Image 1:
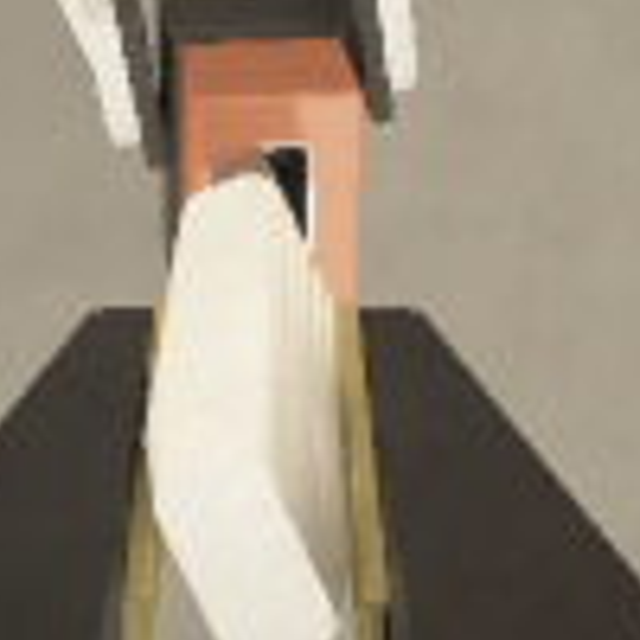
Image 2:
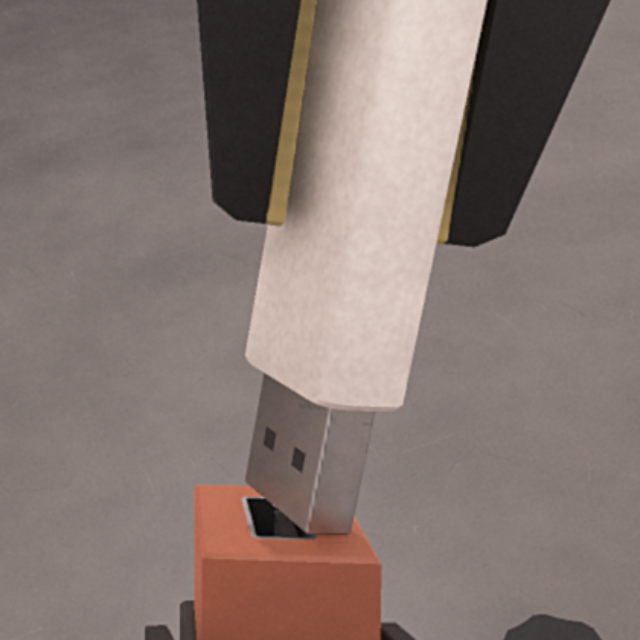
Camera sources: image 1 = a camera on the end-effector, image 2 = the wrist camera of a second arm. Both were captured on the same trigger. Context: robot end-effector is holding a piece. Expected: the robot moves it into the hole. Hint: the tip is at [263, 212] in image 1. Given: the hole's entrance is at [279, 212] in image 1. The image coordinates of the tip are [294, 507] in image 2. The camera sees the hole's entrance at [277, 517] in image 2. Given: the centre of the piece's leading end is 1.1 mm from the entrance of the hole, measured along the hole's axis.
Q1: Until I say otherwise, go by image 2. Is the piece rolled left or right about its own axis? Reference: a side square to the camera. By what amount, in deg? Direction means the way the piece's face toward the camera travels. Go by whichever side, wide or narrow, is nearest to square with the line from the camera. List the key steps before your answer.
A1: Across its tip, its midline runs from [272, 507] to [316, 507]
Square to the camera, that would run from [270, 502] to [319, 513]
So it's rolled about 33° right
Answer: 33 degrees right

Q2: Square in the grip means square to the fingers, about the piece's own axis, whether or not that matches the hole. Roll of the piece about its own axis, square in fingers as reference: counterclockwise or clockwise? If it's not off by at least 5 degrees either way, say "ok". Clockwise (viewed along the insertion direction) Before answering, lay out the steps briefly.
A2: Across its tip, its midline runs from [272, 507] to [316, 507]
Square in the fingers, that would run from [270, 503] to [319, 511]
So it's rolled about 23° counterclockwise
Answer: counterclockwise

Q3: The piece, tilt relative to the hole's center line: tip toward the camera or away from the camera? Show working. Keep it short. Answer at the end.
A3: If it were straight, the piece would be seen about 74° from end-on
It's seen about 70° from end-on
Its tail end leans 74 - 70 = 4° toward the camera, so its tip points away from the camera
Answer: away

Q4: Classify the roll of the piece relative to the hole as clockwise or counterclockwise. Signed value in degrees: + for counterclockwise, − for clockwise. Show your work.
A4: Across its tip, its midline runs from [272, 507] to [316, 507]
Matched to the hole, that would run from [270, 503] to [319, 511]
So it's rolled about 23° counterclockwise
Answer: 23

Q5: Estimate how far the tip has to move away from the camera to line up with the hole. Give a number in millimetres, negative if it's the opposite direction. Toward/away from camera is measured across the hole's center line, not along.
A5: 0.5

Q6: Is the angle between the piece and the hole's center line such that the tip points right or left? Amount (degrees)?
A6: 9 degrees left

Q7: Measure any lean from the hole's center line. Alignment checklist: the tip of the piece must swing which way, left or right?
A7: right
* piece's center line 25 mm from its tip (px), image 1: [257, 342]
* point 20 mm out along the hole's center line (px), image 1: [315, 330]
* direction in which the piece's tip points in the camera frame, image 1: [0.02, -0.23, 0.97]
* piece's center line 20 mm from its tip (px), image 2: [334, 297]
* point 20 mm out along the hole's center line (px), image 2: [278, 304]
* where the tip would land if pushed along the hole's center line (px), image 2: [294, 519]
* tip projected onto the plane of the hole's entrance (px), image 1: [262, 206]

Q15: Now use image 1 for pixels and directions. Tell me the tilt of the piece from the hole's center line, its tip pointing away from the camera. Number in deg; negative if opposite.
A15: 7

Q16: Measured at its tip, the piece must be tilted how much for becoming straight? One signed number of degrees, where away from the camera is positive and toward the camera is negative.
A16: -7°
